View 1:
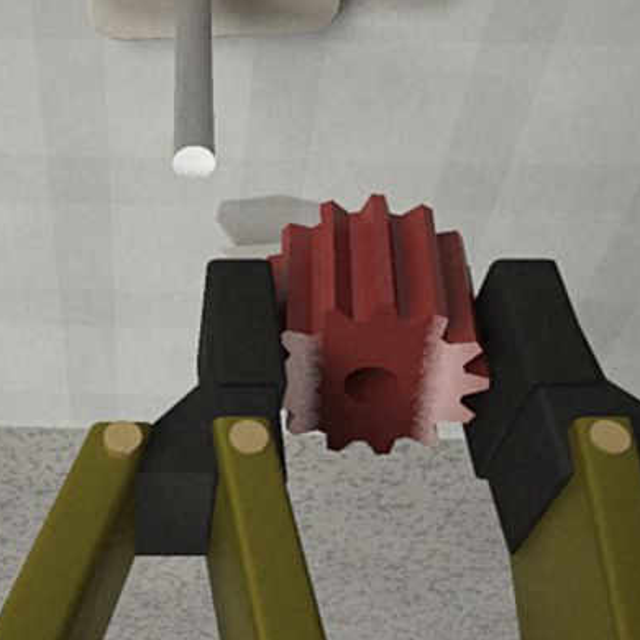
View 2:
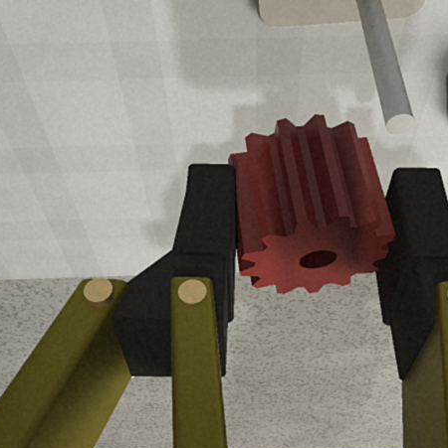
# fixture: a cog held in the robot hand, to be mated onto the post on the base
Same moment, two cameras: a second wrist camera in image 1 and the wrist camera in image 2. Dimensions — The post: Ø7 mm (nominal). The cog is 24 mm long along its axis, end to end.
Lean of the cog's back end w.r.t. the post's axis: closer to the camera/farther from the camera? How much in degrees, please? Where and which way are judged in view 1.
5.6° closer

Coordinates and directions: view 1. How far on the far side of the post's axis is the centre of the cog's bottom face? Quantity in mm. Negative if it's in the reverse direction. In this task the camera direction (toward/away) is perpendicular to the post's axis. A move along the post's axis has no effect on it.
11

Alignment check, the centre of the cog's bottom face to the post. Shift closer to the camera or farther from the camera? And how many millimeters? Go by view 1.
11 mm closer

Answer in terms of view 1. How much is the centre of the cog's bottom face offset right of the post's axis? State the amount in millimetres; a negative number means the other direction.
26

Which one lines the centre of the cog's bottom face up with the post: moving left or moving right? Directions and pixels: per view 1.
left

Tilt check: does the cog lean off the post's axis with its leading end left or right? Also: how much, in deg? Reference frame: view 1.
4.4° right
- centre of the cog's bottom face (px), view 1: (364, 274)
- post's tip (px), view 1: (193, 163)
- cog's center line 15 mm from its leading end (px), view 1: (368, 341)
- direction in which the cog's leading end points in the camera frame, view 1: [0.14, -0.70, 0.70]
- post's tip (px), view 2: (400, 124)
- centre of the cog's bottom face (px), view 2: (297, 164)
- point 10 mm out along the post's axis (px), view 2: (408, 154)
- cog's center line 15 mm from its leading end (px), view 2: (310, 222)
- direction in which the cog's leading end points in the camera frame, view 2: [-0.13, -0.86, 0.49]
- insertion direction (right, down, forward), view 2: [-0.04, -0.82, 0.57]
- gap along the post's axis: 18 mm
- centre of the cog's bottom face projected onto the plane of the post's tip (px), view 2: (291, 106)
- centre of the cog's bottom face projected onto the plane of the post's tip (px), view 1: (352, 197)
